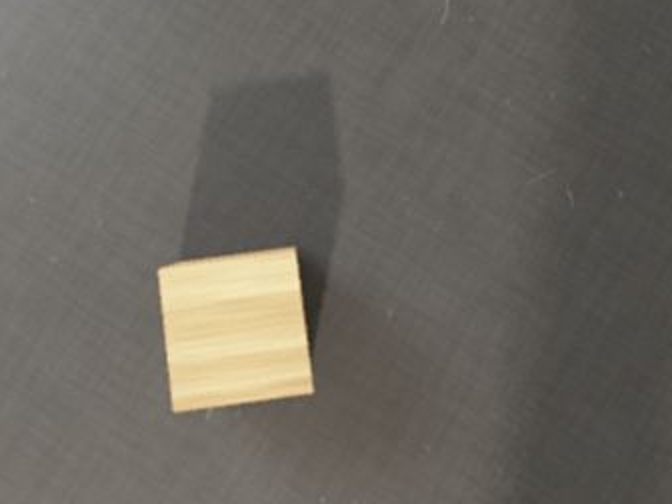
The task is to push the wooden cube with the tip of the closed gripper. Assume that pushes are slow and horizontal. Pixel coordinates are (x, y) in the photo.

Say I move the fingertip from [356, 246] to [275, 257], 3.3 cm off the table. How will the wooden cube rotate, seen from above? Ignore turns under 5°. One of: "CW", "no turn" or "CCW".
CCW
